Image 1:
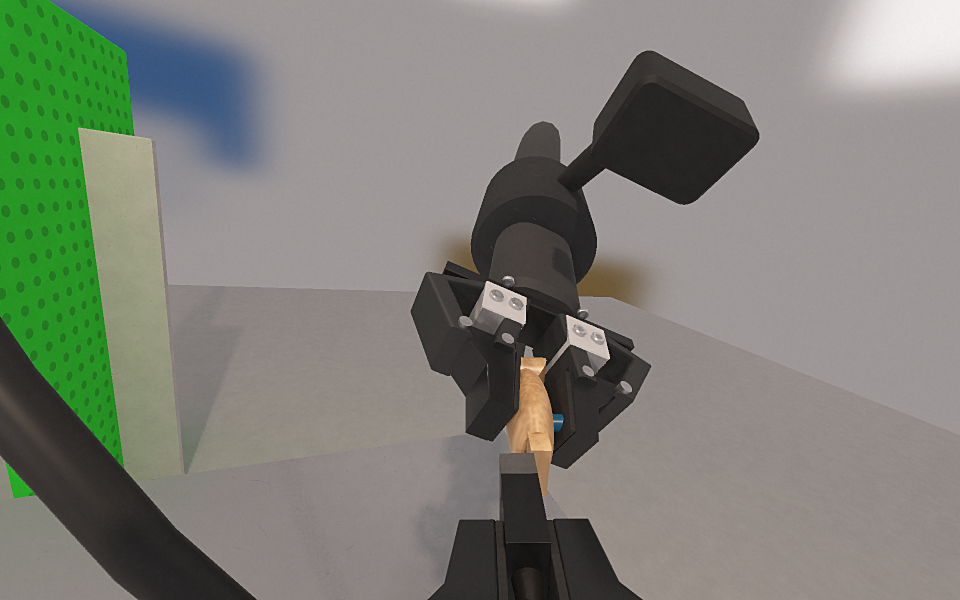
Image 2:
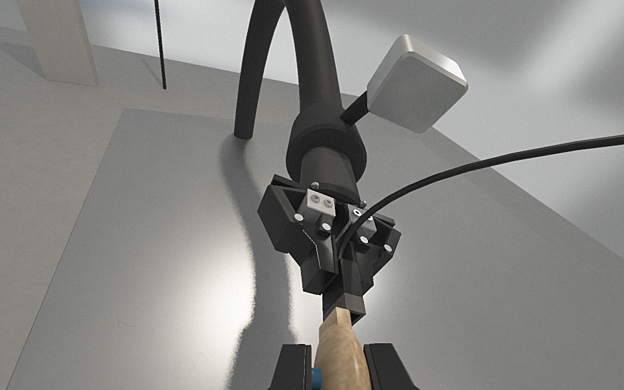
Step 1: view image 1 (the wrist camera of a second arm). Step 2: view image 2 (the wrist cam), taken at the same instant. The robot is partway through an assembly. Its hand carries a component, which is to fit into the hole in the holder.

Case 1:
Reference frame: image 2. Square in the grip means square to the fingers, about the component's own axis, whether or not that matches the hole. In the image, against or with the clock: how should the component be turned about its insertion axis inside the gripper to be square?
against the clock

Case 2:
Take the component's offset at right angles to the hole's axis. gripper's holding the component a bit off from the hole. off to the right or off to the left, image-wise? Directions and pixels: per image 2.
to the left

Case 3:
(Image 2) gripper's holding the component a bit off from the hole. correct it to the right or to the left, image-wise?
to the right

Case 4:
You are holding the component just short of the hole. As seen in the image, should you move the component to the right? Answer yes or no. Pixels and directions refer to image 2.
Yes

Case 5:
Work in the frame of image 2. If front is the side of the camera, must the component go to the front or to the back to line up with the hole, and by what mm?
To the back, 5 mm.

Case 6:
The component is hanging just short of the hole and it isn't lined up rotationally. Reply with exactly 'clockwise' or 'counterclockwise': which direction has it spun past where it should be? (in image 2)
counterclockwise
